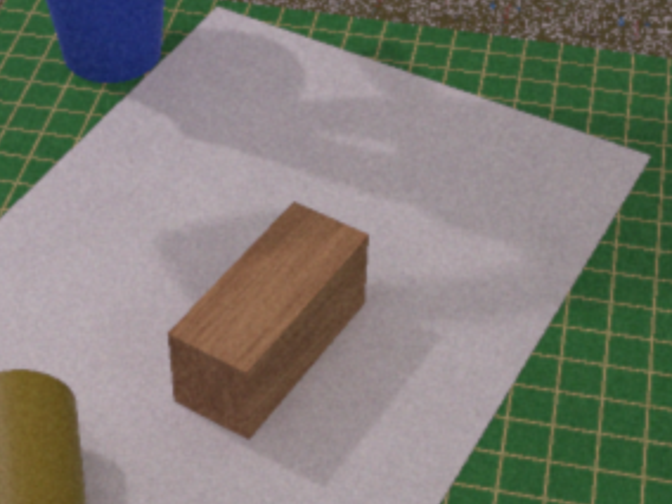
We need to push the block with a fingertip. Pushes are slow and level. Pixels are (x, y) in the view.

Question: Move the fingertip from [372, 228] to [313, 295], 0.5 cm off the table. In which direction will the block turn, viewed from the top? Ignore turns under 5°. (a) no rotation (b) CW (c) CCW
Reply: a
